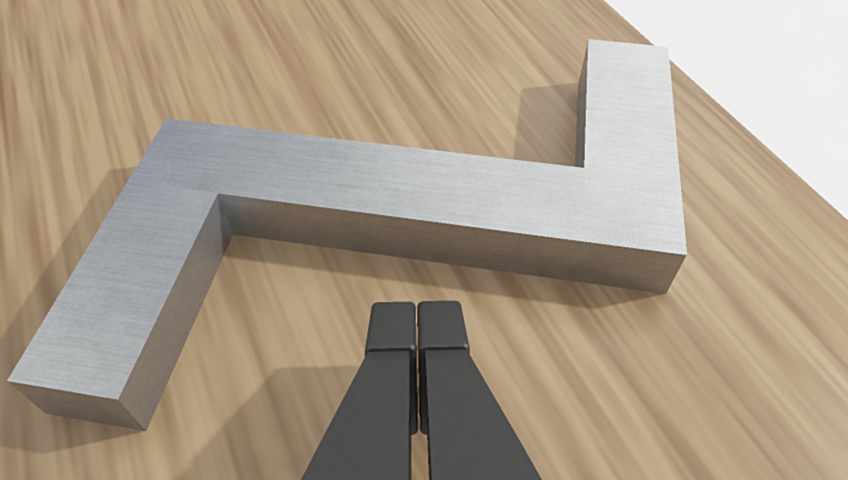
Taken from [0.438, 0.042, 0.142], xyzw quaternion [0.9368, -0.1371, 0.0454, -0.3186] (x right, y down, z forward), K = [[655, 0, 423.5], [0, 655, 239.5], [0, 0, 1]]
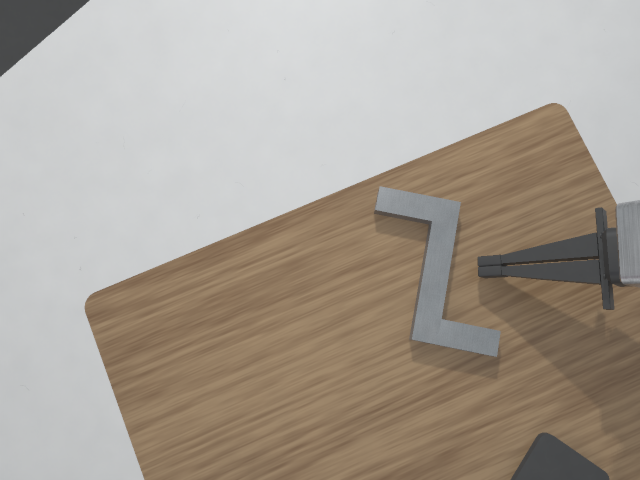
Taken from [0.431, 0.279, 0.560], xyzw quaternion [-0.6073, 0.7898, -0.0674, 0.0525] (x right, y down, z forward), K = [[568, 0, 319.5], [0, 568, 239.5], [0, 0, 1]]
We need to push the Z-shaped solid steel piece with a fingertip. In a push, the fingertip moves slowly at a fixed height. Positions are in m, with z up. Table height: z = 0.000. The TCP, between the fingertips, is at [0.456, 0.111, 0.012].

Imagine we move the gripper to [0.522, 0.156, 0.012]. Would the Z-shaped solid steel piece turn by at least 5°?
Yes.

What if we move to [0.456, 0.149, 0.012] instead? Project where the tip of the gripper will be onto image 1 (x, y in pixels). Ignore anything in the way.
[375, 213]

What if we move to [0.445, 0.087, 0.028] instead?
[390, 427]
